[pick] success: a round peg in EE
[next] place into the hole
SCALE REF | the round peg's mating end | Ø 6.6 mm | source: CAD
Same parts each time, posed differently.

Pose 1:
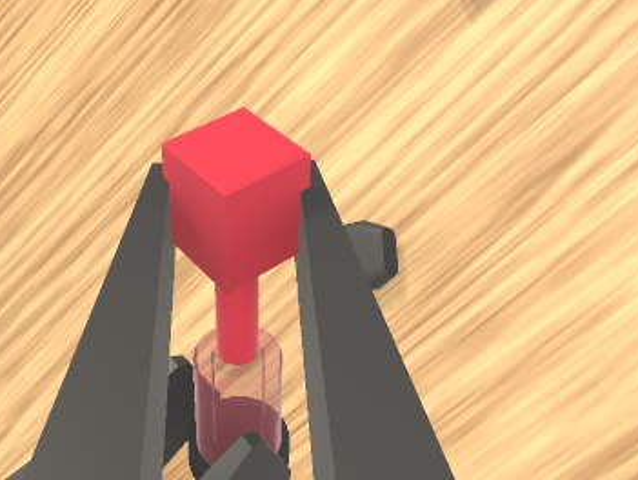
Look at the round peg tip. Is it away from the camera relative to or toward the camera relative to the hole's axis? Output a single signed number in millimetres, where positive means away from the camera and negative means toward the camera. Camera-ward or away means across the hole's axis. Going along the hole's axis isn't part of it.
0.0
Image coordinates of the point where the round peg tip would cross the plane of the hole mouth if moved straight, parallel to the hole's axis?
(237, 355)

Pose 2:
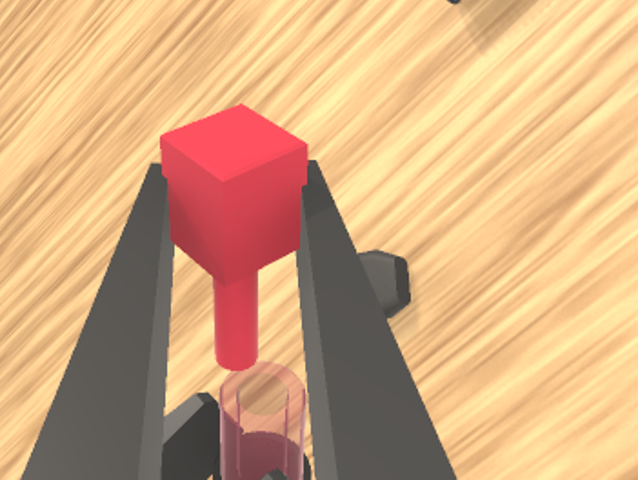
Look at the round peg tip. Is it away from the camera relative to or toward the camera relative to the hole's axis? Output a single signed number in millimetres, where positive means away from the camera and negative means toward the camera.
-2.0
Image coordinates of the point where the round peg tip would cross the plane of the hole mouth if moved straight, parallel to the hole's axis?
(237, 404)

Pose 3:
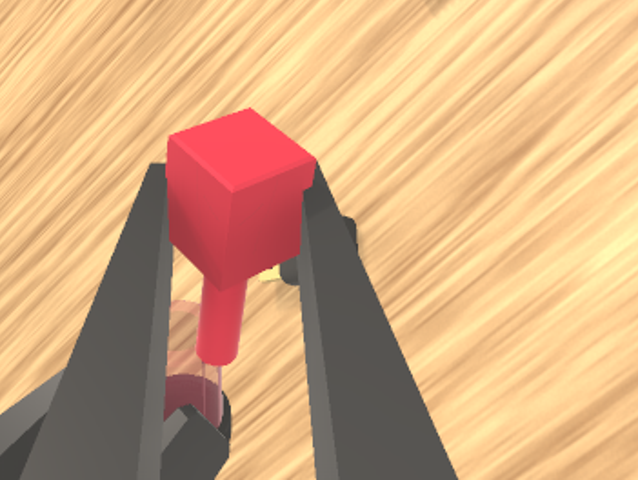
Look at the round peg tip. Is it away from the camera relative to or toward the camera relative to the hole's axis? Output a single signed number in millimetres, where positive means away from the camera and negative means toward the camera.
-5.4
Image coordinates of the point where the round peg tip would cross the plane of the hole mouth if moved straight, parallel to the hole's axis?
(216, 355)

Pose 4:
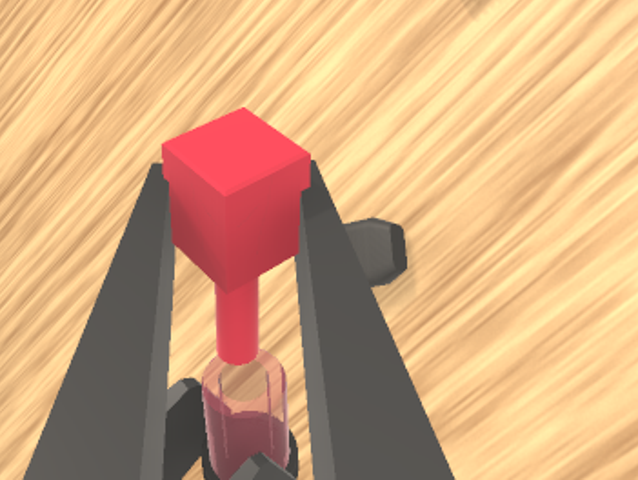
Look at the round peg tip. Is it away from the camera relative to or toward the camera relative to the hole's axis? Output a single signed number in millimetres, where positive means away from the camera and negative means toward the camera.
-2.5
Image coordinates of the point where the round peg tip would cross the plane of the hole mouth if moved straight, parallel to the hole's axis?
(241, 392)

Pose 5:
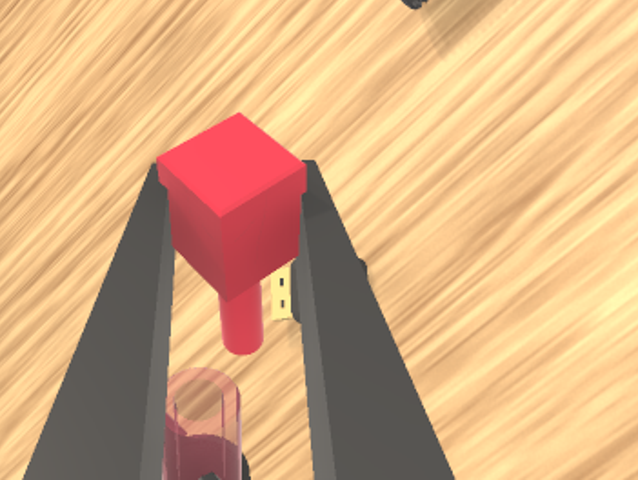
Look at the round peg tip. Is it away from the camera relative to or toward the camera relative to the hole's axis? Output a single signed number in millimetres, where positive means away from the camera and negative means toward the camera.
0.2
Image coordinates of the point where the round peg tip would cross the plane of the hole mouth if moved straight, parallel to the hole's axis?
(243, 397)

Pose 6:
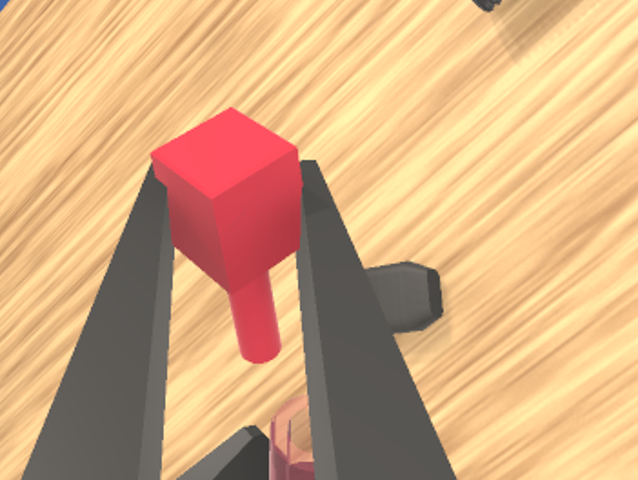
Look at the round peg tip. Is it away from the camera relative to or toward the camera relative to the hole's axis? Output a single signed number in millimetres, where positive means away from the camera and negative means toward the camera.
4.6
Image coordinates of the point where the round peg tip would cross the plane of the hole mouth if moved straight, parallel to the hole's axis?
(260, 402)

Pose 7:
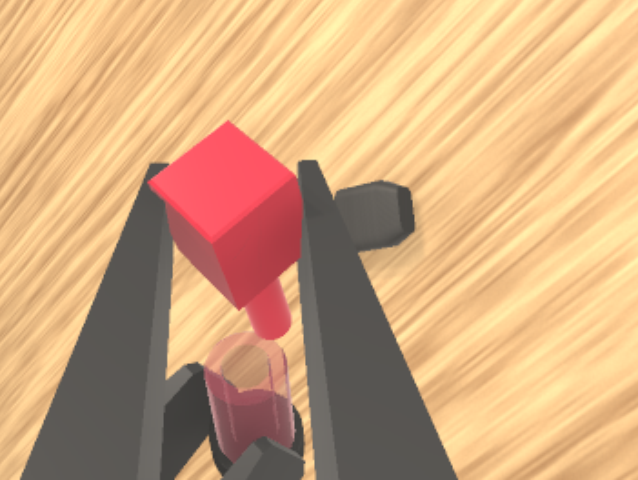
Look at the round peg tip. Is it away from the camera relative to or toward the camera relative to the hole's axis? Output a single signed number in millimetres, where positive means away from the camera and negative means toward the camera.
0.9
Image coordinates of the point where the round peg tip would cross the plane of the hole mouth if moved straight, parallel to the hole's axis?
(276, 356)

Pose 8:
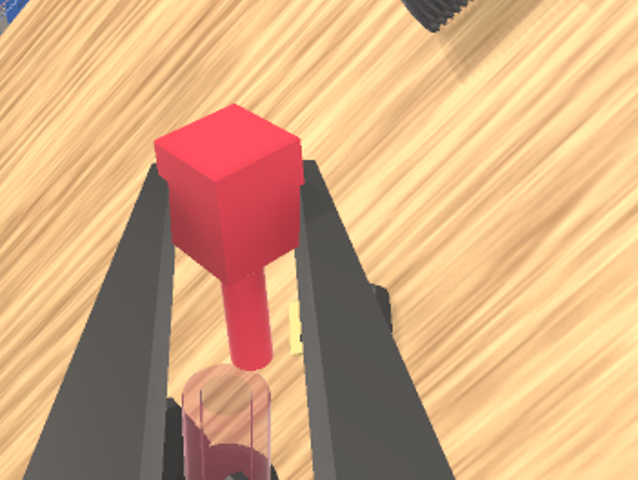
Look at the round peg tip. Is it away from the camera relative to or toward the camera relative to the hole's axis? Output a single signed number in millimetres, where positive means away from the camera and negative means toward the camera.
0.0
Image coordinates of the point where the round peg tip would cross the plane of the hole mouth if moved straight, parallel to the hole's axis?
(252, 394)
